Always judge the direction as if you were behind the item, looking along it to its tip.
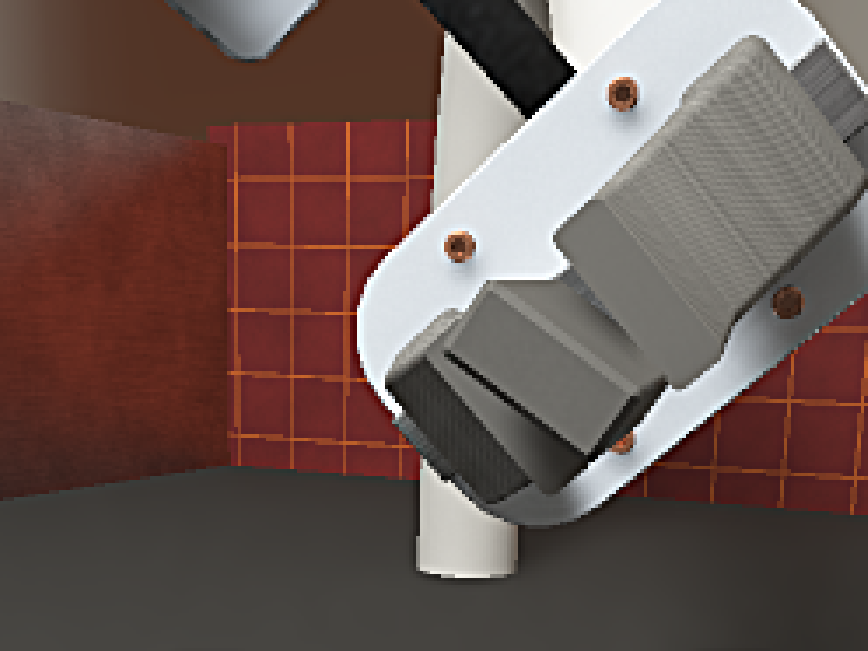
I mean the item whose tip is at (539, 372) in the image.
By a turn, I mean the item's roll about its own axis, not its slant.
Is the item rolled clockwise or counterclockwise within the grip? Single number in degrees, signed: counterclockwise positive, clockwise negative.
-14
